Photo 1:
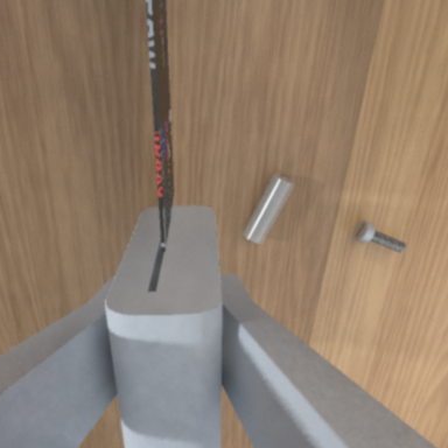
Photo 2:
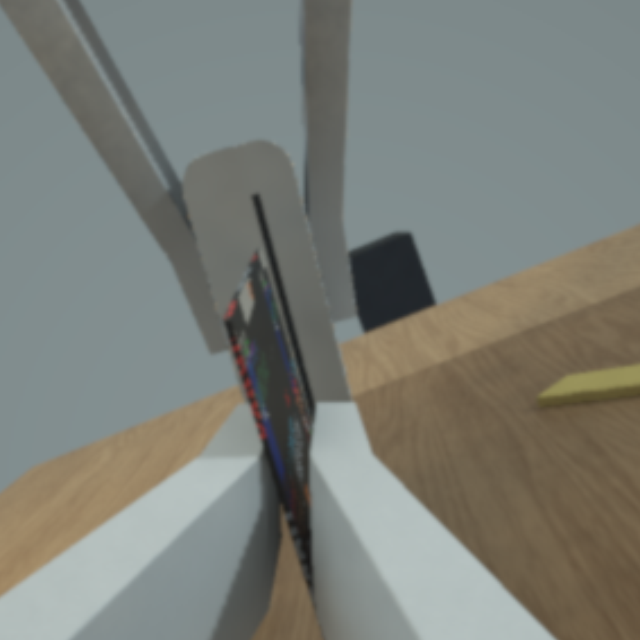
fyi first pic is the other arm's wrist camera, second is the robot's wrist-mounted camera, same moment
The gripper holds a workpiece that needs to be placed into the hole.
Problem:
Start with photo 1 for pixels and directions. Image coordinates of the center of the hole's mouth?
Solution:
(162, 245)

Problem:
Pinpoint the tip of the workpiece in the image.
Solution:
(169, 216)

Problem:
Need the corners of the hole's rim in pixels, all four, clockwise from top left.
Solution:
(166, 215), (171, 215), (156, 290), (147, 290)

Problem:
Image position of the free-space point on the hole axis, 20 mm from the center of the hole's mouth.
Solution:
(157, 165)

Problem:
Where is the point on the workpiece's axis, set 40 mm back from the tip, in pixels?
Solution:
(160, 44)

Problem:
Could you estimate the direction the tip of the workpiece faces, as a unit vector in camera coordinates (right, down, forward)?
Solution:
[0.02, 0.86, 0.50]

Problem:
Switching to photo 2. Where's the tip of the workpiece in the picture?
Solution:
(294, 372)

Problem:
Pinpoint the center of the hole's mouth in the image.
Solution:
(289, 323)

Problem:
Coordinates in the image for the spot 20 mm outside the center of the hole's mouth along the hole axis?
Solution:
(288, 340)

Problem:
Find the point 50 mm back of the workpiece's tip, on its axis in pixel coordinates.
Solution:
(293, 441)

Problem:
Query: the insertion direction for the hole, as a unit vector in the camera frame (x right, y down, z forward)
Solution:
[-0.02, -0.35, 0.93]

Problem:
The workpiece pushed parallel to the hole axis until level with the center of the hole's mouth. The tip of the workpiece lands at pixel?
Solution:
(294, 367)

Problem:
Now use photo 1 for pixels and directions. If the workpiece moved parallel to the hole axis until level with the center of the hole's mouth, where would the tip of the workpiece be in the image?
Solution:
(170, 233)

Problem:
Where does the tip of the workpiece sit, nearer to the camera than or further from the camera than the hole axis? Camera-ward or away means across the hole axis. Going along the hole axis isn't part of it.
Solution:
further

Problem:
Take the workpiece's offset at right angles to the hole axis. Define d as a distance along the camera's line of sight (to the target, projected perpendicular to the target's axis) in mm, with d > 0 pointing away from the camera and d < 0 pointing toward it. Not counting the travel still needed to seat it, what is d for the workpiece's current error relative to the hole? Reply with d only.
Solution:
9.6

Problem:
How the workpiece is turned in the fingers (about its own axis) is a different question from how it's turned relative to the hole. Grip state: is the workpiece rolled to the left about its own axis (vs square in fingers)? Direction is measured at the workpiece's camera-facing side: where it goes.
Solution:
no

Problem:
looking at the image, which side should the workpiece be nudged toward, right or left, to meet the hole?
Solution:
left

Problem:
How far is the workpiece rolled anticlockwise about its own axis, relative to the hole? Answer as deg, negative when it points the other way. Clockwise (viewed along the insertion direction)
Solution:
1
